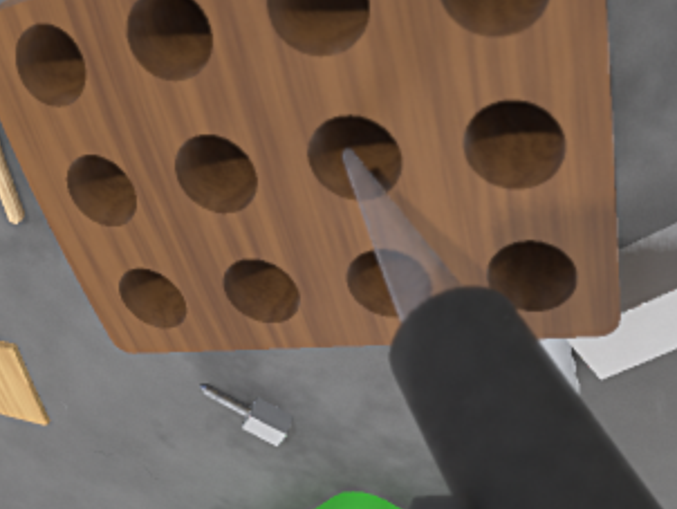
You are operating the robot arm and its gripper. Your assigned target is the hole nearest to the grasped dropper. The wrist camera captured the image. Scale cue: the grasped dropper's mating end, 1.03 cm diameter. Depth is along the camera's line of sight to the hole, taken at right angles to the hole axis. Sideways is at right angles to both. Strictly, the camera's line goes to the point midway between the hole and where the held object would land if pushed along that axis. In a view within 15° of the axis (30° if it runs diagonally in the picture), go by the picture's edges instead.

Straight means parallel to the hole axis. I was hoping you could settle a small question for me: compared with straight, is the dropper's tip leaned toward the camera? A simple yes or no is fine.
No
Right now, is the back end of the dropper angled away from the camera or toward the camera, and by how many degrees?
Toward the camera, 18 degrees
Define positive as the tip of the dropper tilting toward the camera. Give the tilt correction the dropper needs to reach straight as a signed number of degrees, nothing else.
18
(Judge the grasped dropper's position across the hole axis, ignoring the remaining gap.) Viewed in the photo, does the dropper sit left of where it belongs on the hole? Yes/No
Yes
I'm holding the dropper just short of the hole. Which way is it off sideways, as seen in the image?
Left.
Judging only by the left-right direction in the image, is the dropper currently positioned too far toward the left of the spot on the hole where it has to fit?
Yes
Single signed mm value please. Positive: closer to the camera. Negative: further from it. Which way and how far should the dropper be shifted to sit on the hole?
-2
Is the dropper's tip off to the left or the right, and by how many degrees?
The left, 23°
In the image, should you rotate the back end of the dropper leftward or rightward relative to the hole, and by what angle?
Leftward, 23°
